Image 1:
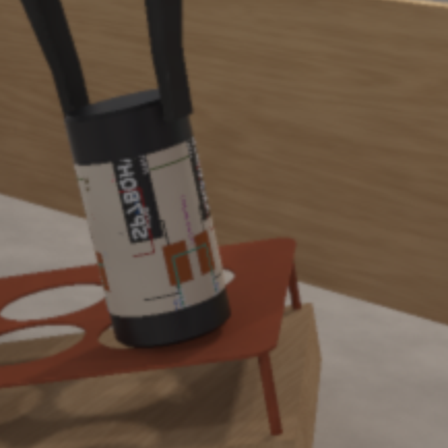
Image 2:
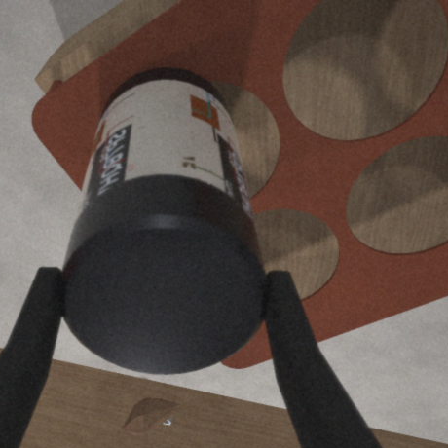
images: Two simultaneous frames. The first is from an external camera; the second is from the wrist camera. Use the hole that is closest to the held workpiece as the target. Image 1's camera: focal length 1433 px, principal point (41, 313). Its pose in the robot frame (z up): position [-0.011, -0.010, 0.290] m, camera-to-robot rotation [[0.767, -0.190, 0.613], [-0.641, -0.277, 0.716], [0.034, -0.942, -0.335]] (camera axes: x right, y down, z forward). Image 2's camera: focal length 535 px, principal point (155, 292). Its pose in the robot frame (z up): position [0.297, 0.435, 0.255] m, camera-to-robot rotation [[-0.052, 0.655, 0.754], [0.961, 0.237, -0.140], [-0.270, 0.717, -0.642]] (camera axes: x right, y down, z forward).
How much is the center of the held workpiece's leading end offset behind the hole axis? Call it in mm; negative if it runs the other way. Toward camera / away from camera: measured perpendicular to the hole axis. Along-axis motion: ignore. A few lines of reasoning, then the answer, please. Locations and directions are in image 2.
Image 2: leading end at (166, 134), hole at (208, 152)
Image 1: leading end at (173, 329), hole at (159, 325)
Let g be the gap along the axis, d the offset away from image 2's camera, and s the offset to the right in image 2
s ≈ -16.9 mm
In image 2 it looks -7.5 mm out along the axis: 0.43 g + 0.9 d + 0.08 s = -7.5
In image 1 it looks -2.5 mm out along the axis: 0.95 g + 0.21 d + 0.21 s = -2.5
Solving: g = 2.9 mm, d = -8.2 mm
So: -8.2
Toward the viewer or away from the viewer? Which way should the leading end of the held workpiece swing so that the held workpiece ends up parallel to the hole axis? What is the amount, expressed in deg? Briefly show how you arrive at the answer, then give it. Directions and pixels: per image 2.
If it were straight, the held workpiece would be seen about 24° from end-on
It's seen about 24° from end-on
Its rear end leans 24 - 24 = 0°
So: 0°
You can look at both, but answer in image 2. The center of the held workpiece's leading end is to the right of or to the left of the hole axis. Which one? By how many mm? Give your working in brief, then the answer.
Leading end at (166, 134), hole at (208, 152)
Gap along the axis ≈ 3.0 mm
Pushed straight in, it lands at (166, 131)
Its miss has a component of 43.1 px to the left
Scale that way ≈ 2.55 px/mm
Offset = 43.1 / 2.55 = 16.9 mm
So: left, 16.9 mm
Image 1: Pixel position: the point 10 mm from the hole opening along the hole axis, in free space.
(155, 304)
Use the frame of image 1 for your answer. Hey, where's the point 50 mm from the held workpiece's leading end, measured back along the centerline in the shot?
(148, 218)
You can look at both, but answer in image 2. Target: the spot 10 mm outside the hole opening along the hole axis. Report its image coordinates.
(208, 164)
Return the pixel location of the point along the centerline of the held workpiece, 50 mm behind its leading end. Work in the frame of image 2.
(165, 202)
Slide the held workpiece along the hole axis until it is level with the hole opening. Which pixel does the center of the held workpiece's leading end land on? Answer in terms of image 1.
(175, 335)
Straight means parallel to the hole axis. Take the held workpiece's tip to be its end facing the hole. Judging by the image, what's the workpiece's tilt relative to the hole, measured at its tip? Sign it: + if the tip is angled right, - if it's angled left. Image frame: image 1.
2°
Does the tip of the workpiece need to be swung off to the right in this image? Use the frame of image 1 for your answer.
No.
